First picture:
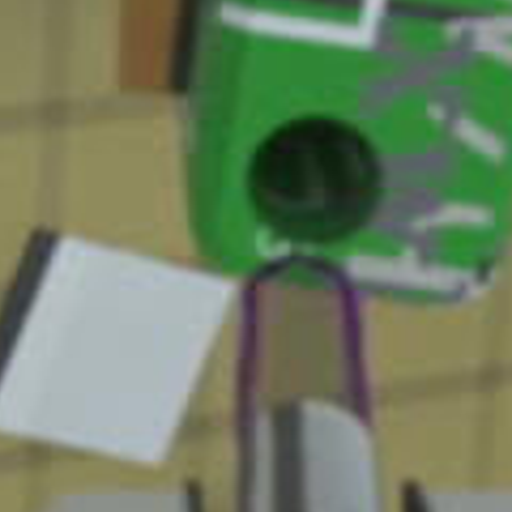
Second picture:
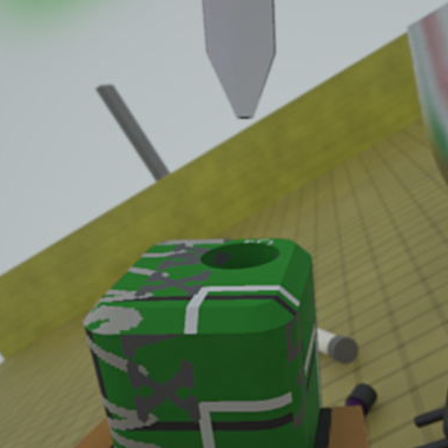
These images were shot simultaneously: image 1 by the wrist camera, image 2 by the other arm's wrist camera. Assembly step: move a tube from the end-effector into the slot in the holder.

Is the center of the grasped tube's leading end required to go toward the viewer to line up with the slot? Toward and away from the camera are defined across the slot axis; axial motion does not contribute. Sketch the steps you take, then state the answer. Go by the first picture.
The first picture: tip at [297, 275], slot at [314, 182]
The second picture: tip at [245, 117], slot at [240, 255]
Let g be the gap along the axis, d the offset away from the first picture's camera, and s the offset to the right in the first picture
s ≈ -3.2 mm
In the first picture it looks 6.7 mm out along the axis: 0.28 g + 0.96 d + 0.02 s = 6.7
In the second picture it looks 18.8 mm out along the axis: 0.95 g + 0.32 d - 0.05 s = 18.8
Solving: g = 19.1 mm, d = 1.5 mm
Answer: yes

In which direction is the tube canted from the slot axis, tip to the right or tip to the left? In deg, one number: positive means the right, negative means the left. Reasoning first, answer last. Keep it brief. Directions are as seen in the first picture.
Tip at [297, 275]
30 mm back along its center line: [302, 418]
If it were straight, that would be at [326, 411]
The difference has a component of 24.4 px to the left
At about 14.88 px/mm, that's 24.4 / 14.88 = 1.6 mm
Its rear end leans asin(1.6 / 30) = 3° that way, so its tip points to the right
Answer: 3
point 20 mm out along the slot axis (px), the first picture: [333, 251]
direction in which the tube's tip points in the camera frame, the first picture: [0.07, -0.22, 0.97]
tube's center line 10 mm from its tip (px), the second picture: [240, 38]
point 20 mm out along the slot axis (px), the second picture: [223, 115]
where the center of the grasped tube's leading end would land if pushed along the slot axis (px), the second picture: [259, 249]
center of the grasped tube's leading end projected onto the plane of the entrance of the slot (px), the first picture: [282, 206]

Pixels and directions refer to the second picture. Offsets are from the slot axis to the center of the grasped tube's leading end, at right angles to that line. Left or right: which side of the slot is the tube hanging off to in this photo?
right

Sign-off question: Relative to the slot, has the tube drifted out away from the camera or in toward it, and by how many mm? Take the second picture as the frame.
Out away from the camera, 2.0 mm

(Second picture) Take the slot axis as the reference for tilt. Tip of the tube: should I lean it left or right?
Right.
